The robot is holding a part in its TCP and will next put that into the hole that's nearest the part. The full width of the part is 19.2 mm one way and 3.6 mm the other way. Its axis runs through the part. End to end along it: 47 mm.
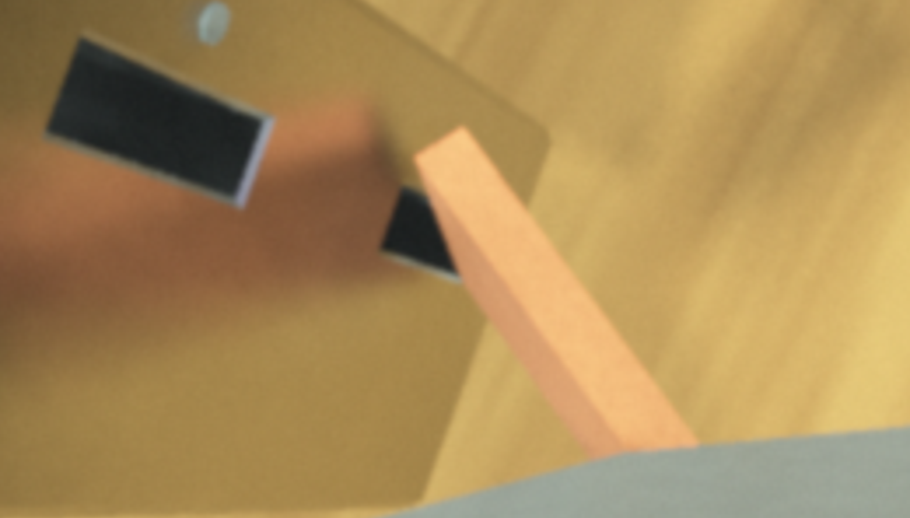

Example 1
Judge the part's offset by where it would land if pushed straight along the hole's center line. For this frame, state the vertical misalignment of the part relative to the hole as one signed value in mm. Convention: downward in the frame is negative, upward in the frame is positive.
+2 mm

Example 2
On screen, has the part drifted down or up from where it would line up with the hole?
Up

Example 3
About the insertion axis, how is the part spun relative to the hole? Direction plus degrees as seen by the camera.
CW 19°

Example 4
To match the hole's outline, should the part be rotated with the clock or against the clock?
against

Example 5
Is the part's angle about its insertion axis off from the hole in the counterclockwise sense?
No.

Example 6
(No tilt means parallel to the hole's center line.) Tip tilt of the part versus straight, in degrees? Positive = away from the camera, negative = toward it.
+11°

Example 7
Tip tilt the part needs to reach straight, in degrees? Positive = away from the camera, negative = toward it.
-11°

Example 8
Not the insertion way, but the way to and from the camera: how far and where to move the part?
4 mm farther from the camera

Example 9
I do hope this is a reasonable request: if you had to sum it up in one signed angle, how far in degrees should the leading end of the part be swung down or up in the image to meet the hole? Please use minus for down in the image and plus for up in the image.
-31°

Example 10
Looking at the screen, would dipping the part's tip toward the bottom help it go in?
Yes
